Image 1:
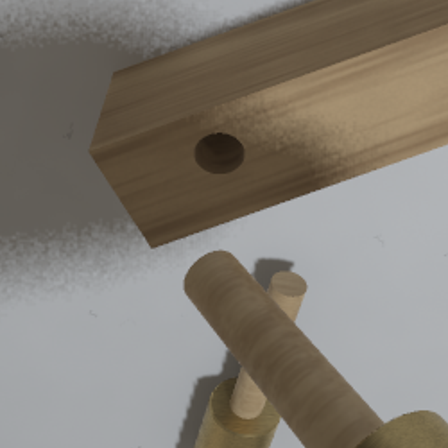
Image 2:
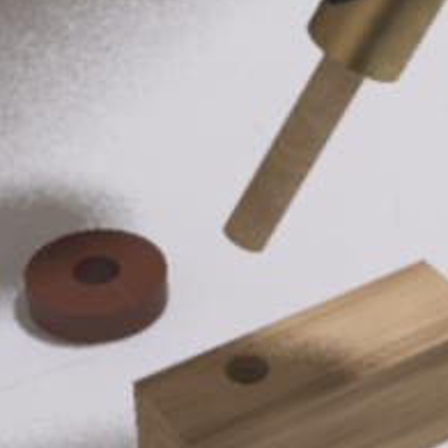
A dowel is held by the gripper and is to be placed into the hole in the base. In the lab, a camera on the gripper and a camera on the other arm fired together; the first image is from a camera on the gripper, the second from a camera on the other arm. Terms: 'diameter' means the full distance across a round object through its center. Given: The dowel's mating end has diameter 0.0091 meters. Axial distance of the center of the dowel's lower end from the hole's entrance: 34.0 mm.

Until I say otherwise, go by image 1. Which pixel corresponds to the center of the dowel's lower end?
(210, 275)
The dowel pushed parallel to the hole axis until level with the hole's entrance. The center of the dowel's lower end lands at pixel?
(219, 153)
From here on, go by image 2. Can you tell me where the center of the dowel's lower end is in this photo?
(243, 238)
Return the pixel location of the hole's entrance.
(247, 369)
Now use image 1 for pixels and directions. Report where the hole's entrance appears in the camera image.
(219, 153)
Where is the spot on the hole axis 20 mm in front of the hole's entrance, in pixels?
(214, 219)
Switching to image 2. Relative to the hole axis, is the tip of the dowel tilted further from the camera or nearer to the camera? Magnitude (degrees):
nearer, 7 degrees
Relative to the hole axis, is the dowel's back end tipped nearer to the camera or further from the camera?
further
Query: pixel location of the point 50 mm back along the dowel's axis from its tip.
(367, 27)
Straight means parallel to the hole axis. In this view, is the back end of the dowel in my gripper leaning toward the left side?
No
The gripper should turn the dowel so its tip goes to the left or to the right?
So the tip goes to the right.
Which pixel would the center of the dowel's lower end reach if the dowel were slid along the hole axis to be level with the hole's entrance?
(246, 369)
